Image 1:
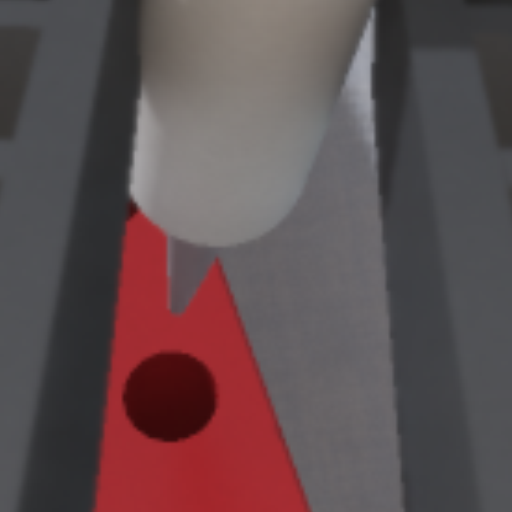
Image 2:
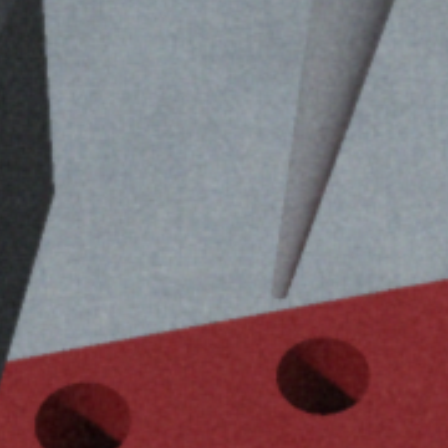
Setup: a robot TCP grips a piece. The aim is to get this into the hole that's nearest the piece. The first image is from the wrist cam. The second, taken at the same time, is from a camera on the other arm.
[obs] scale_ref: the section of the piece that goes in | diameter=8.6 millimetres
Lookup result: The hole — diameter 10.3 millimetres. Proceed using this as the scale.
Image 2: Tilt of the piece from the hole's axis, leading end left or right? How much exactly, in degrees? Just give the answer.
9.7 deg left

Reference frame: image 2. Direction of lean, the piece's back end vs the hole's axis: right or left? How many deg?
9.7 deg right

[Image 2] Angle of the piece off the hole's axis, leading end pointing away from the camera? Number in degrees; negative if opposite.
-4.0

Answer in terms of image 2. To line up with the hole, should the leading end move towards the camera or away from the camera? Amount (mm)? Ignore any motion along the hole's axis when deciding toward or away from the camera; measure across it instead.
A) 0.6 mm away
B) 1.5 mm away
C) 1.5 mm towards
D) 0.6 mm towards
C

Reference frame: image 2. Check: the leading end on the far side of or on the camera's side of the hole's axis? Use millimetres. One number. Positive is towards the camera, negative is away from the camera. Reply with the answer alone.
-1.5
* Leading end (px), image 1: x=177, y=307
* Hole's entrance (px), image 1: x=170, y=396
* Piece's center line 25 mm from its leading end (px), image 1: x=193, y=242
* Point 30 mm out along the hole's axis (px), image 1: x=162, y=282
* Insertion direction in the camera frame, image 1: [-0.01, 0.55, 0.84]
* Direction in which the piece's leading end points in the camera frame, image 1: [-0.09, 0.41, 0.91]
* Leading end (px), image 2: x=279, y=293
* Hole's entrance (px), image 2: x=323, y=375
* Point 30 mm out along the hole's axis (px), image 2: x=325, y=199
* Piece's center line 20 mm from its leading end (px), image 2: x=312, y=161
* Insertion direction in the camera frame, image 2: [-0.03, 0.69, 0.72]
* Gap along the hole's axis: 12.9 mm
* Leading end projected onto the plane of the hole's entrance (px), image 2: x=280, y=364
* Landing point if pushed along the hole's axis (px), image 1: x=180, y=354
